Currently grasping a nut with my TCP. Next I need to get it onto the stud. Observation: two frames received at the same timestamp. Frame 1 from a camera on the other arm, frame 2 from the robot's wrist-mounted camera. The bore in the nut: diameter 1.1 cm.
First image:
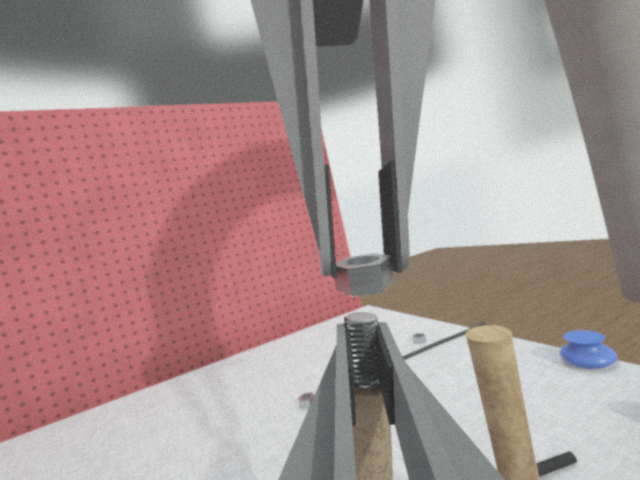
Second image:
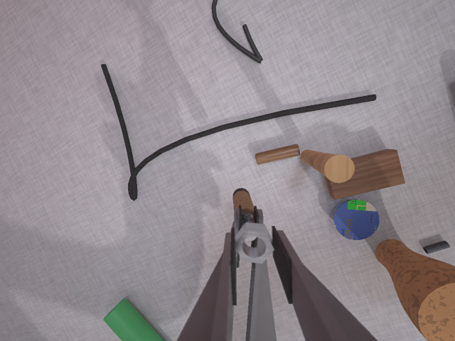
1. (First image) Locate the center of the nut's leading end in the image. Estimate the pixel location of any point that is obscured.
(365, 286)

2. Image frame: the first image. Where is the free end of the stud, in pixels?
(361, 315)

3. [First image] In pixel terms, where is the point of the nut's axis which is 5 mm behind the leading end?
(363, 271)

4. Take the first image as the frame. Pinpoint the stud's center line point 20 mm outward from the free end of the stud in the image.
(358, 251)

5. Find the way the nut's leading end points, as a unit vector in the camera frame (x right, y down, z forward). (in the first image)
[0.17, 0.98, 0.14]

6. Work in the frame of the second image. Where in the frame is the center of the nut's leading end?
(254, 237)

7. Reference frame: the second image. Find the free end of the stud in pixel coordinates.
(249, 233)

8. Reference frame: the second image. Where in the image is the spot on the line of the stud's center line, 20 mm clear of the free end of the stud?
(252, 251)

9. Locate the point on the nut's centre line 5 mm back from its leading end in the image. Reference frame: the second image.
(254, 243)

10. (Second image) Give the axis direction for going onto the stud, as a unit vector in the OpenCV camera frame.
[0.01, -0.13, 0.99]

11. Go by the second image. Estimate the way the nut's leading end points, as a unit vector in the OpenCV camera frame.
[0.13, -0.23, 0.97]

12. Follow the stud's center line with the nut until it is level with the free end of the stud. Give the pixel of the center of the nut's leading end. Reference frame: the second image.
(252, 230)

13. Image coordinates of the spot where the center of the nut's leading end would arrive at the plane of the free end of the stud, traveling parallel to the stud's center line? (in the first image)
(366, 314)

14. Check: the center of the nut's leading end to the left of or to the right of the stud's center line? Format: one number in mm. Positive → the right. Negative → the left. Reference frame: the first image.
1.6

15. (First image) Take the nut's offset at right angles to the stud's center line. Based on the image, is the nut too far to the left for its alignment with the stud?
No

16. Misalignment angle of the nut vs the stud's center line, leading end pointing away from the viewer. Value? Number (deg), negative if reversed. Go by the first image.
7

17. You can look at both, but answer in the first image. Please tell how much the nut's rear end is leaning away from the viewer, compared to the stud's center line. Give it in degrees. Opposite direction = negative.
-7

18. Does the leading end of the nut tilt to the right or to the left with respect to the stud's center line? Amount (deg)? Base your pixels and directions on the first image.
6° right
